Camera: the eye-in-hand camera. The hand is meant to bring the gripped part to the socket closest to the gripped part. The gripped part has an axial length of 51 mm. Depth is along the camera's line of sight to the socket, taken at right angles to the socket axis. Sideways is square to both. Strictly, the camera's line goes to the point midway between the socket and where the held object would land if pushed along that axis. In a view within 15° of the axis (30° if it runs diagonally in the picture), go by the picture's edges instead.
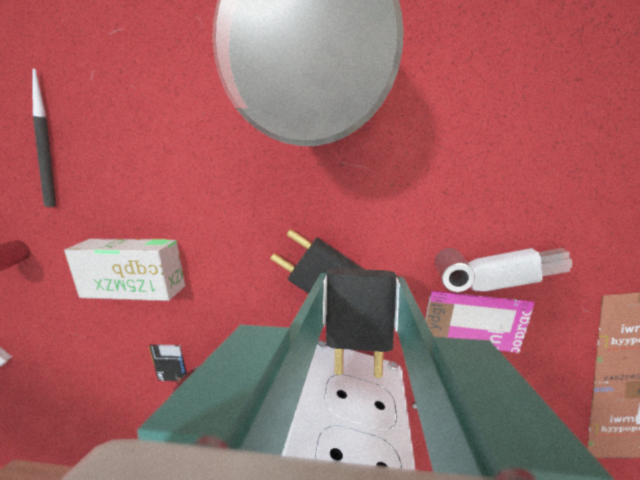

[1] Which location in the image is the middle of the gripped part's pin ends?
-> [358, 375]
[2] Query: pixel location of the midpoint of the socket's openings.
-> [360, 399]
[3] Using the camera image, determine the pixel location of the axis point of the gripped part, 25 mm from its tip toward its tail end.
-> [359, 325]
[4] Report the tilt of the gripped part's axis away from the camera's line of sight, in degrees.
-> 61°
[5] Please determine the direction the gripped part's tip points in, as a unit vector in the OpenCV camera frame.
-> [-0.01, 0.99, 0.14]
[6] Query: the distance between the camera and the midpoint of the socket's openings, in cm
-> 18.1 cm
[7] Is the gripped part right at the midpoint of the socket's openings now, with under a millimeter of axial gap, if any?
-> No
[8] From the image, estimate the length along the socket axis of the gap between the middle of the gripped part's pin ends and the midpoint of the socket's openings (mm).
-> 10 mm
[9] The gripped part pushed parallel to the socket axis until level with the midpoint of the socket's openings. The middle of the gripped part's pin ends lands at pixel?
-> [352, 390]
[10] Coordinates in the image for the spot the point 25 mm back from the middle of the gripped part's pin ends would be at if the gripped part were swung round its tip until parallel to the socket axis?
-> [373, 333]
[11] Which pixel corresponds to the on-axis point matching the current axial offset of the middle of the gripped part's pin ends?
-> [366, 384]
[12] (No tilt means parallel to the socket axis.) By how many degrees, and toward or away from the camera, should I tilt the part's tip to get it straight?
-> 9 degrees, away from the camera.
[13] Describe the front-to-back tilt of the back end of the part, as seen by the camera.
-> Leaning away from the camera
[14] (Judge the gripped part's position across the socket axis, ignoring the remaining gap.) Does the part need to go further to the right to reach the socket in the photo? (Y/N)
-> Y
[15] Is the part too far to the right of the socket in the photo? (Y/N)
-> N
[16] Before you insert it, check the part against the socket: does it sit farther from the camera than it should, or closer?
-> Farther
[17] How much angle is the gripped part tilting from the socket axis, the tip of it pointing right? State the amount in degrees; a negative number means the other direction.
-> 17
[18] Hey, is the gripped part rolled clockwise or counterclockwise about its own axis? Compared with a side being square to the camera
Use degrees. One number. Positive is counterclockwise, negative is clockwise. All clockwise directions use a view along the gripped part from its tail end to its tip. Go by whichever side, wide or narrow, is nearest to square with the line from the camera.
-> 0
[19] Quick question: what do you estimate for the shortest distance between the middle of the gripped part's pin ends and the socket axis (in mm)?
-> 6 mm
